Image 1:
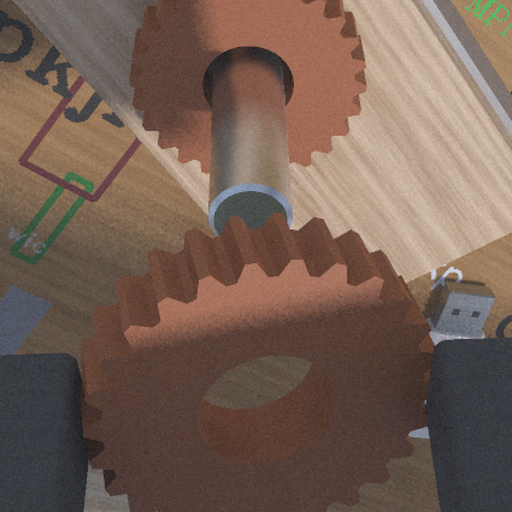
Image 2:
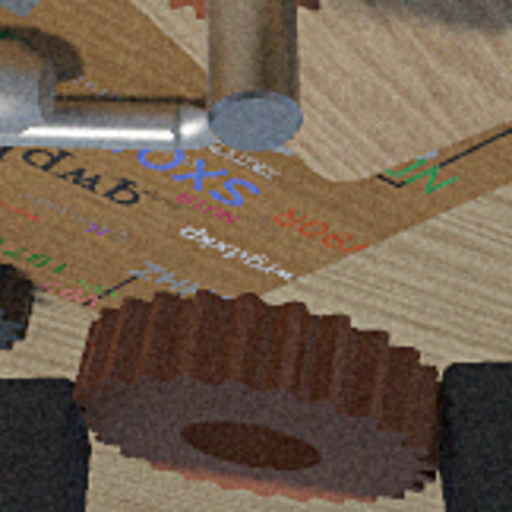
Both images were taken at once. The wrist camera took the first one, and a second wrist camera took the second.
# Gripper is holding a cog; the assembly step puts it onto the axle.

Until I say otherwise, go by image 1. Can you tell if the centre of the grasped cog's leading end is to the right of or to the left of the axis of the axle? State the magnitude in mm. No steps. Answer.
Left, 0.3 mm
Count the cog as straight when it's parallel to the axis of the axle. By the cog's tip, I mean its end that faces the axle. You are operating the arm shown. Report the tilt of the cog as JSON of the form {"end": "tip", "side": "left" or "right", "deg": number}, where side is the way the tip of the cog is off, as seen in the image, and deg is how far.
{"end": "tip", "side": "left", "deg": 11}
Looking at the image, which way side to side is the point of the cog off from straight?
Left
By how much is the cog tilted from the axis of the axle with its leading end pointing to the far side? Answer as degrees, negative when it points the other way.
6
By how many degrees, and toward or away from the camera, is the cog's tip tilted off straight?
6 degrees, away from the camera.
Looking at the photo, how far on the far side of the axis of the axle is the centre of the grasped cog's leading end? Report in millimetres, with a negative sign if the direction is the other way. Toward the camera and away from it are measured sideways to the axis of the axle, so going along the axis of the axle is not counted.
-4.6
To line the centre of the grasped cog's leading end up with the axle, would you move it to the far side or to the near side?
Far side
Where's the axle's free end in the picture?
[250, 220]
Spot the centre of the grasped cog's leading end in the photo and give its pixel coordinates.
[250, 358]
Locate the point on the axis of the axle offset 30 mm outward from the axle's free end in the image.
[253, 370]
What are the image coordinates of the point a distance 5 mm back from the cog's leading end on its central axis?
[259, 385]
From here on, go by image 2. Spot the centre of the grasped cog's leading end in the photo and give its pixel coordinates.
[264, 368]
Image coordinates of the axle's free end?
[255, 125]
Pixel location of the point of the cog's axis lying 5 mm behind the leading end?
[257, 410]
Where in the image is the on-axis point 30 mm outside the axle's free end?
[261, 332]
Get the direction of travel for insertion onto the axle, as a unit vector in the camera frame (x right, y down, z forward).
[-0.02, -0.81, 0.59]
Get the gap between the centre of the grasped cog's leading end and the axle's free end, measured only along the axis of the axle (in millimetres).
32.3 mm
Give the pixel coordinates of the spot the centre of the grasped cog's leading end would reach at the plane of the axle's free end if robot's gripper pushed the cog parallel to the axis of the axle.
[257, 147]
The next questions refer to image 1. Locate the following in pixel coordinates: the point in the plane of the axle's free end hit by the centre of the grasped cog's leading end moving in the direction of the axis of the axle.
[248, 195]
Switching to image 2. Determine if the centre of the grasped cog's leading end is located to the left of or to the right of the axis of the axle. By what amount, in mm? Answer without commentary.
Right, 0.2 mm
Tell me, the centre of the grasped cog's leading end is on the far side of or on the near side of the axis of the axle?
Far side
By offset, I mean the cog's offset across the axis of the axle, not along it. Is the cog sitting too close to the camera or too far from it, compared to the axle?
Too far
